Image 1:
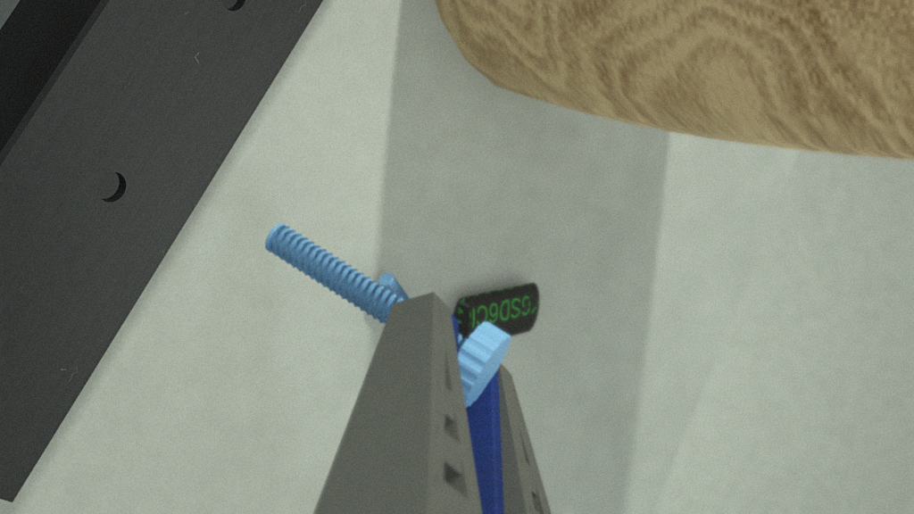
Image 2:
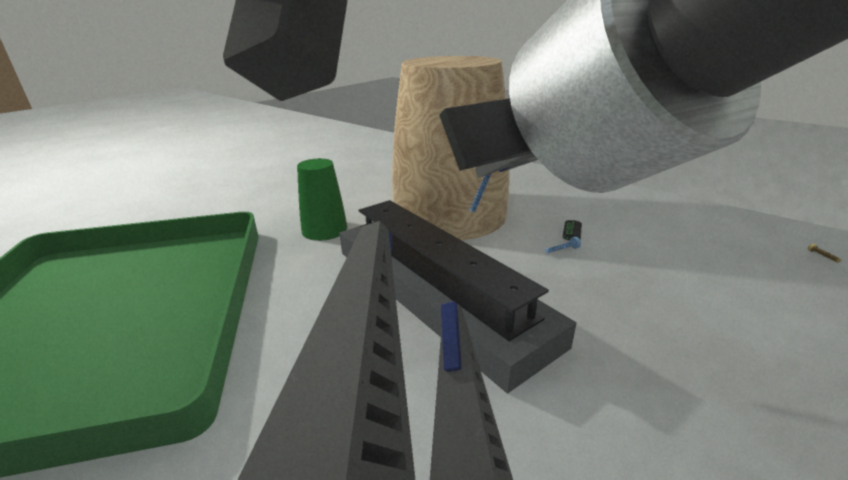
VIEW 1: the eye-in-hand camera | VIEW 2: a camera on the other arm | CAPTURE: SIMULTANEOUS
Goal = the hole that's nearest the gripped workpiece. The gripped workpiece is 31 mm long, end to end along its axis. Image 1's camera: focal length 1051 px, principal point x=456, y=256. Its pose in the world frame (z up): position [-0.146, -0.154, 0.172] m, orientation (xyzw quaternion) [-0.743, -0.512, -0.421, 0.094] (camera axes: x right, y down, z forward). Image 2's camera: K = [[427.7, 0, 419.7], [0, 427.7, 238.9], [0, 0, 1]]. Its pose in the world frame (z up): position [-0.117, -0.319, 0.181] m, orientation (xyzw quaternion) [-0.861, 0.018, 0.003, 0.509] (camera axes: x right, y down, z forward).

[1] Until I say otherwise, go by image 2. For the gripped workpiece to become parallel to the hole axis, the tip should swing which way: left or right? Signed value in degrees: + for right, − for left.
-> 21
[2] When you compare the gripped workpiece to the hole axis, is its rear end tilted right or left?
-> Right
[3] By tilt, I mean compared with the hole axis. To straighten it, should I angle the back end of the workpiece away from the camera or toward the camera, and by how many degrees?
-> Toward the camera, 16 degrees
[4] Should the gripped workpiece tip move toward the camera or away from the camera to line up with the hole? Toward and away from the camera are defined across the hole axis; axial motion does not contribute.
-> Toward
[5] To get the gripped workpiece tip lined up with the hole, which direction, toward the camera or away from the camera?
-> Toward
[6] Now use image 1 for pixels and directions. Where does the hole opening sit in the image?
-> x=111, y=187
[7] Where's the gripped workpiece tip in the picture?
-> x=274, y=236
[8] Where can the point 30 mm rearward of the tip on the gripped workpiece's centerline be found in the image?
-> x=480, y=366
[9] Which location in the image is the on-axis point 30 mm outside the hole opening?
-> x=237, y=248
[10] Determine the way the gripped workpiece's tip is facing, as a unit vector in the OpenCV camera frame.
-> [-0.83, -0.50, 0.24]
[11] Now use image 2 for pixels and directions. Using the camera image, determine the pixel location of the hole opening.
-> x=473, y=263
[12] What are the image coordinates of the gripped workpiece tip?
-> x=472, y=211
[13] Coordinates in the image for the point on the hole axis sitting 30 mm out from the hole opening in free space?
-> x=475, y=219
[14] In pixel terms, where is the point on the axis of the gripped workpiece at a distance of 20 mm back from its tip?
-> x=486, y=178
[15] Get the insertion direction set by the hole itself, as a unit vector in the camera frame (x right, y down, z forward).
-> [0.02, 0.88, 0.48]
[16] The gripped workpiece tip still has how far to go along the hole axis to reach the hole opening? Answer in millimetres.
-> 34.0 mm
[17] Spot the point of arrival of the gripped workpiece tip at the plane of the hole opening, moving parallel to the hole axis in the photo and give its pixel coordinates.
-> x=470, y=261
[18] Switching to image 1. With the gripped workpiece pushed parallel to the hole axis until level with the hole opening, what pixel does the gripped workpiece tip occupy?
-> x=127, y=169
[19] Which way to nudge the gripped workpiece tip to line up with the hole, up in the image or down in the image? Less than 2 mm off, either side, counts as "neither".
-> Down
